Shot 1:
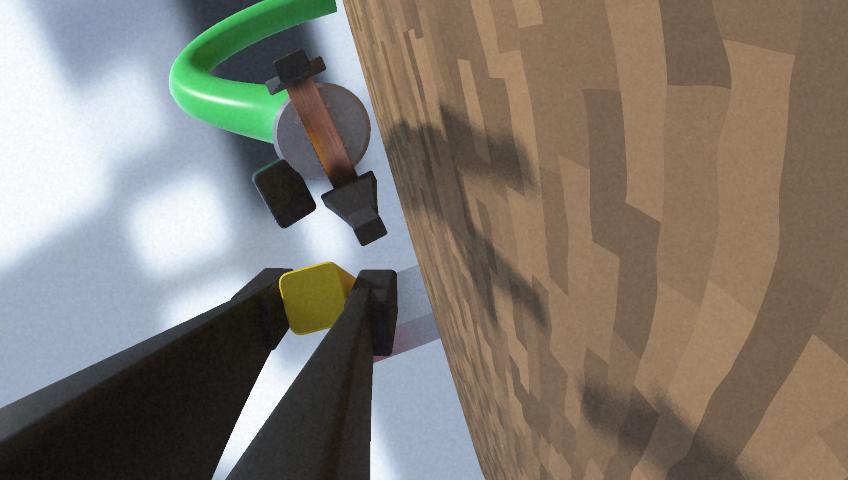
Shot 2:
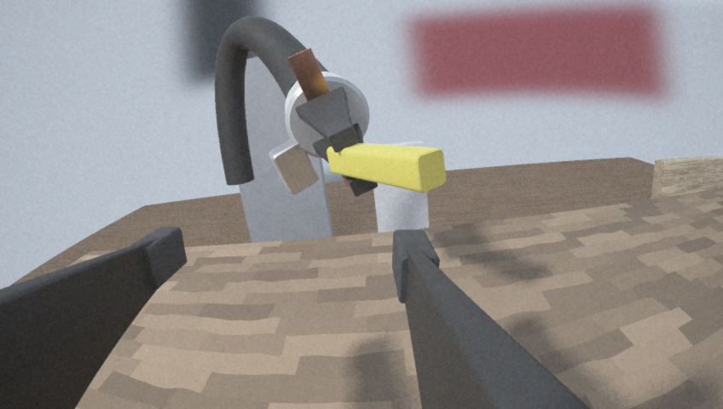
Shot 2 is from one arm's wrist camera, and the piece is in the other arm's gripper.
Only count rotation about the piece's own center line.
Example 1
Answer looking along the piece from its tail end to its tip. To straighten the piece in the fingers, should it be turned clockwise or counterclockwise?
clockwise
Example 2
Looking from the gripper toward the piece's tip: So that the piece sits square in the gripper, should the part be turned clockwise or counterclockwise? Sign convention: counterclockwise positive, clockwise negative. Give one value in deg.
-17
